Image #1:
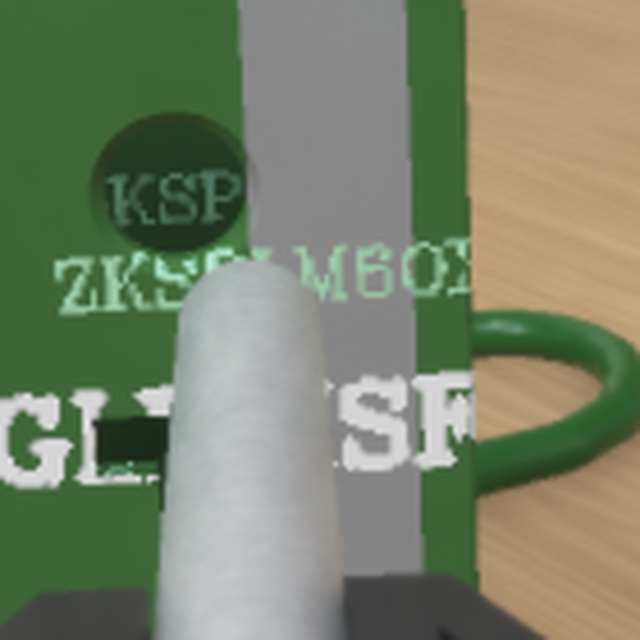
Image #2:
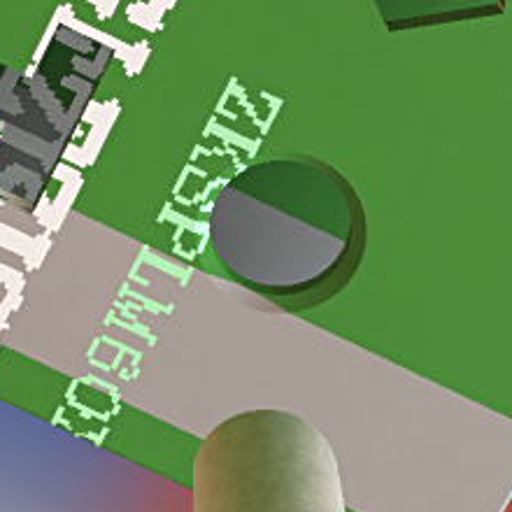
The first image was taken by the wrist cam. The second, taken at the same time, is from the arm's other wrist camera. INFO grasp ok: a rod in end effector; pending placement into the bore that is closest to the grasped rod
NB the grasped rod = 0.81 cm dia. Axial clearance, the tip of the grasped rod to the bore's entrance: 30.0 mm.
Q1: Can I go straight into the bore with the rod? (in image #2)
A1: Not yet. Move the rod 2 mm right and 4 mm to the near side. Then guide it straight in.
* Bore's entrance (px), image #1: [174, 195]
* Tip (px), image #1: [249, 328]
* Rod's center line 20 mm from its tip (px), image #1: [249, 447]
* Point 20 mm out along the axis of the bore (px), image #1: [173, 281]
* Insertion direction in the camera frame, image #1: [0.01, -0.29, 0.96]
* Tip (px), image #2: [265, 477]
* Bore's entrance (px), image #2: [280, 232]
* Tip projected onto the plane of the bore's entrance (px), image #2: [251, 287]
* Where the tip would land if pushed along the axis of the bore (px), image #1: [239, 192]

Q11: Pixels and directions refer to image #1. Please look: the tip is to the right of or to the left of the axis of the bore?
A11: Right
